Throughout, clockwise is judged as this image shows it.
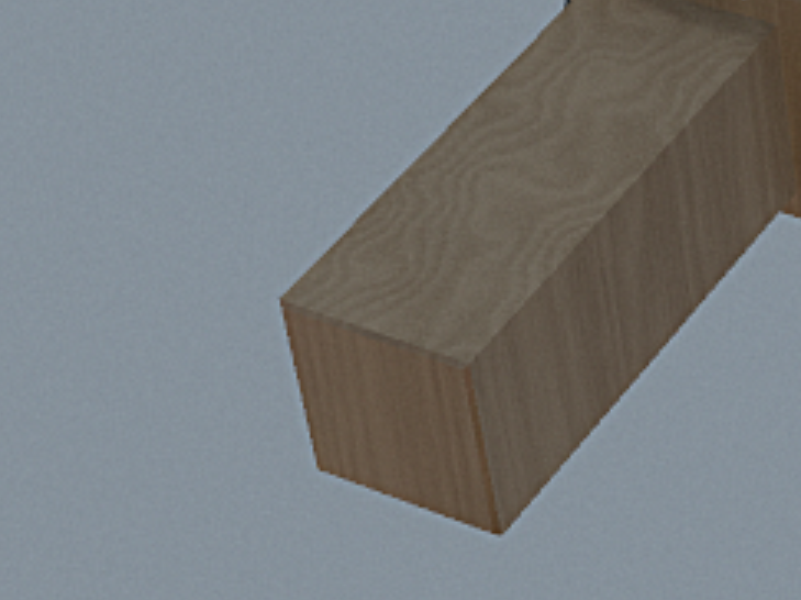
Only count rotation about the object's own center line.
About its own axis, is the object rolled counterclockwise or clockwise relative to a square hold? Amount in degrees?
Counterclockwise, 17 degrees

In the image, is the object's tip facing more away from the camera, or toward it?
Toward

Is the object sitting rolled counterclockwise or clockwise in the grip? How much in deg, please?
Counterclockwise, 17 degrees
